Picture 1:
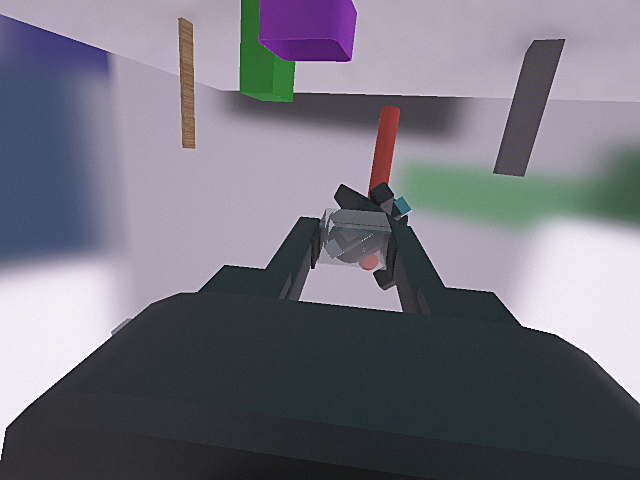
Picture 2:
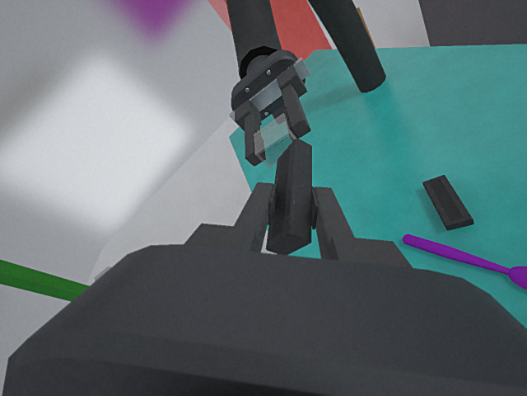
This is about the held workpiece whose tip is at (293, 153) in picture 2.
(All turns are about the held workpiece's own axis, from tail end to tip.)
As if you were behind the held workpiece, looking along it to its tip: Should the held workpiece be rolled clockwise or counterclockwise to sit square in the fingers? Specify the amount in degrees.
counterclockwise, 30°

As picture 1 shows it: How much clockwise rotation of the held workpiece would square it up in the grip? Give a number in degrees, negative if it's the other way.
+30

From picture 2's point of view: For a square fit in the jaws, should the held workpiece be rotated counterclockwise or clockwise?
counterclockwise

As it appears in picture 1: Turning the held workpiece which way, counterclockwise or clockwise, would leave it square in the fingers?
clockwise
